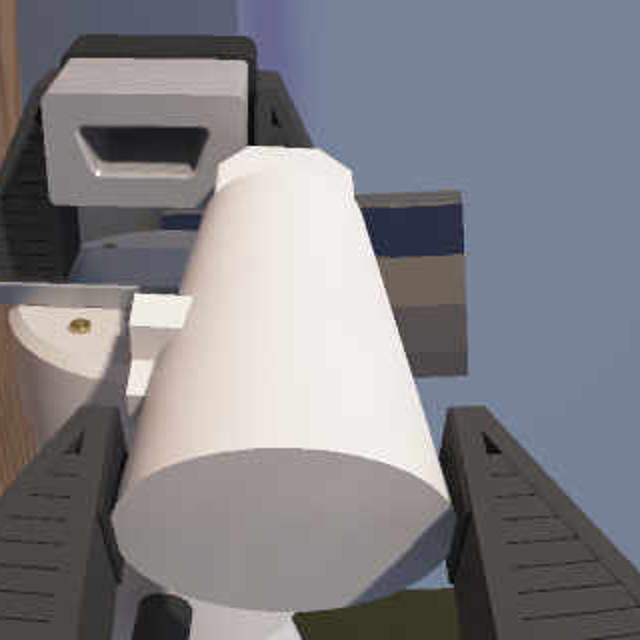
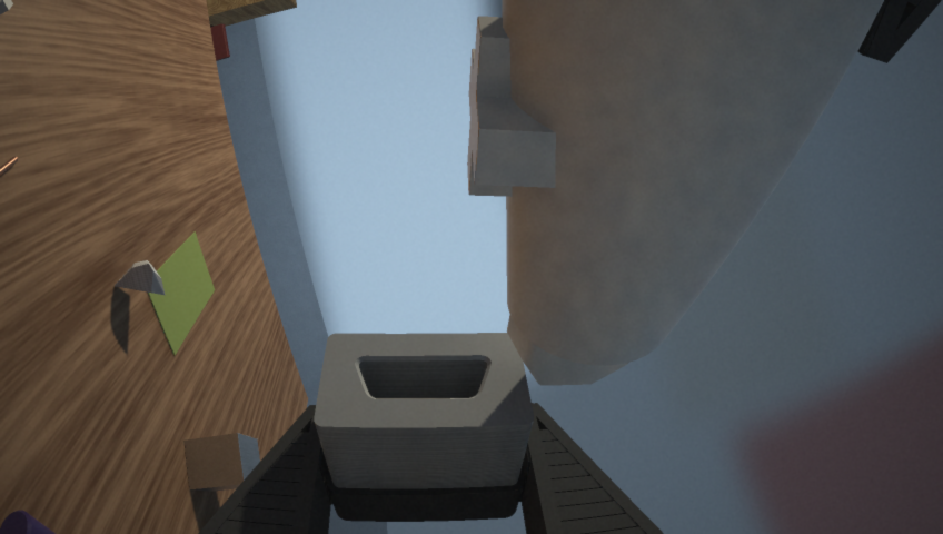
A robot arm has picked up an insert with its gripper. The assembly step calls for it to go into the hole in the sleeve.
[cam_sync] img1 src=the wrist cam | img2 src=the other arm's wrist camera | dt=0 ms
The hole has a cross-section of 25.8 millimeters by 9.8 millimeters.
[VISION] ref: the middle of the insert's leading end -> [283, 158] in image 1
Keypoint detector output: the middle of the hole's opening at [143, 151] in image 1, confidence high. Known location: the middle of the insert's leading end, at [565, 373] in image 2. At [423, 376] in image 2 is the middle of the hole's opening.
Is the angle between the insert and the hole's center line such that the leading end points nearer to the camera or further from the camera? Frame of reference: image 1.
nearer
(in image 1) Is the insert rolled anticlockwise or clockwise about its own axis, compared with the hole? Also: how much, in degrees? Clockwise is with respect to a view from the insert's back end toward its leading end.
2° clockwise
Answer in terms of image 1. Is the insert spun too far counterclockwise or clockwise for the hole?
Clockwise
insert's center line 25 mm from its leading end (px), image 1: [283, 236]
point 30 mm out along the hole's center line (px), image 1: [119, 221]
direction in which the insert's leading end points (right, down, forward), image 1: [-0.08, -0.54, 0.84]
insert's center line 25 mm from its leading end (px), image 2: [595, 291]
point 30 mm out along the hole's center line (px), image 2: [422, 249]
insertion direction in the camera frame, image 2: [-0.06, 0.80, 0.60]
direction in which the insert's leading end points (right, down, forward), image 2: [-0.06, 0.69, 0.72]
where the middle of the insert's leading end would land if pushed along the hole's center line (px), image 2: [564, 375]
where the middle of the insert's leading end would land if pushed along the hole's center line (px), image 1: [283, 157]
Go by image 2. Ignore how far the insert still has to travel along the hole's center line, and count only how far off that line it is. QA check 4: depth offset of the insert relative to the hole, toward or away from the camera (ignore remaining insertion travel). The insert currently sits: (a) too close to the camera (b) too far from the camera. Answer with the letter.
b
